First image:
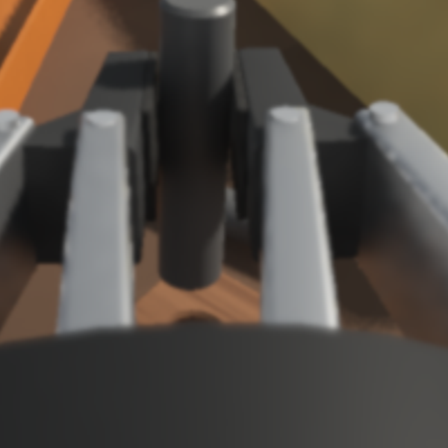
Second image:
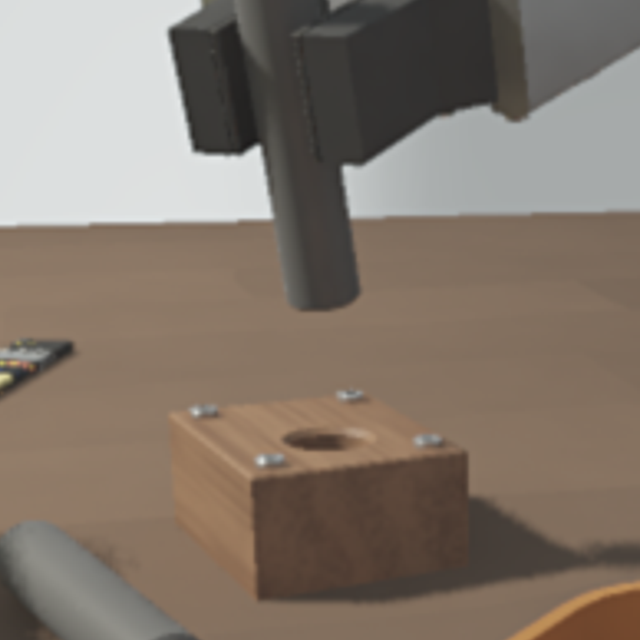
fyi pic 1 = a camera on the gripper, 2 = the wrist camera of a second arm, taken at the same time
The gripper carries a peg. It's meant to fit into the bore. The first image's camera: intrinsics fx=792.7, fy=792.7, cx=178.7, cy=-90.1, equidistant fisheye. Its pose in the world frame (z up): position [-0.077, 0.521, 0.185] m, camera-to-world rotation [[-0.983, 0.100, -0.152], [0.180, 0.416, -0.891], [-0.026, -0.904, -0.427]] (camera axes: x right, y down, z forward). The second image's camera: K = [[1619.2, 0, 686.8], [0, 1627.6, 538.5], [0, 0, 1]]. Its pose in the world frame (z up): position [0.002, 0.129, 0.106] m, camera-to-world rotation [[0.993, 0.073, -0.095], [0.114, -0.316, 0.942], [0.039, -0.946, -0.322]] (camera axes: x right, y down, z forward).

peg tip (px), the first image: (189, 273)
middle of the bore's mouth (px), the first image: (191, 338)
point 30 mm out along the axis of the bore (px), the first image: (189, 261)
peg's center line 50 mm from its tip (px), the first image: (195, 68)
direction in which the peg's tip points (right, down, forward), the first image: [-0.02, 0.96, 0.27]
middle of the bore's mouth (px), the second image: (328, 438)
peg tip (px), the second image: (324, 301)
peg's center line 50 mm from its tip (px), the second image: (279, 17)
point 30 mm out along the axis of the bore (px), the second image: (323, 278)
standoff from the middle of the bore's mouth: 25.8 mm
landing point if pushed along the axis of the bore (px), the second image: (329, 438)
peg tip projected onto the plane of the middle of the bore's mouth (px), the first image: (191, 338)
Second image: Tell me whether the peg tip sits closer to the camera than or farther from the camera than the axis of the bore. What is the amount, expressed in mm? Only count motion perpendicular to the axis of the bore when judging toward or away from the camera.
0.0 mm
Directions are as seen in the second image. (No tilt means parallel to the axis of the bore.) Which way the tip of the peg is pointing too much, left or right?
It points too much to the right.
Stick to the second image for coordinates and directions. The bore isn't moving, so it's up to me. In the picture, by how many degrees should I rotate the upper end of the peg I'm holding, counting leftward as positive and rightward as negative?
-7°
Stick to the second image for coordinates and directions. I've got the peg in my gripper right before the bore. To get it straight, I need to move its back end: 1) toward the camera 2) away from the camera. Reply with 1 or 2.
2
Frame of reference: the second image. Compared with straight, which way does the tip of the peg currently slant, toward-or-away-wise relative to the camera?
Away from the camera
